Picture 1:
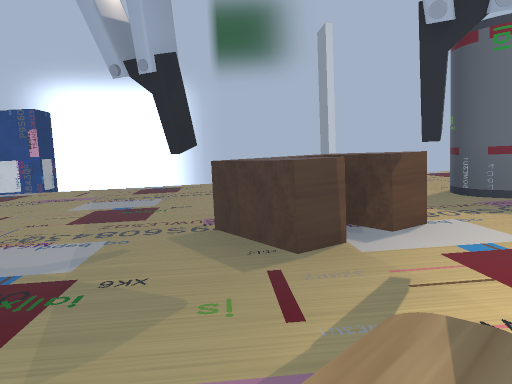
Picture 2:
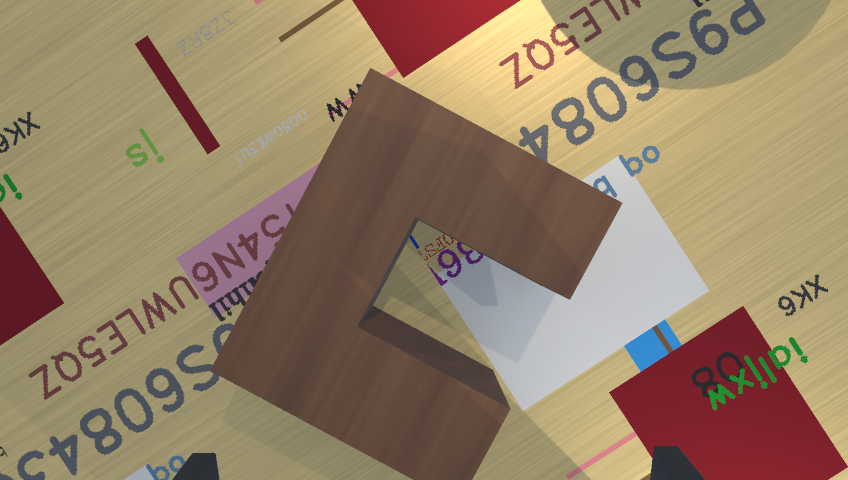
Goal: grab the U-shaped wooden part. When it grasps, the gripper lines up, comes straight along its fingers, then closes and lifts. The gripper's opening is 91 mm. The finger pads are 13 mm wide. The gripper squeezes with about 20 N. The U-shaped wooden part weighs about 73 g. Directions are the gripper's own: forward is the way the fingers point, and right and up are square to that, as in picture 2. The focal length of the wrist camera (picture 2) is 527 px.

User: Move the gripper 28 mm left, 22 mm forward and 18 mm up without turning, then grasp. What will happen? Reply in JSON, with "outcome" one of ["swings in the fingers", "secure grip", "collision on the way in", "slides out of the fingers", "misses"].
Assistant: {"outcome": "secure grip"}
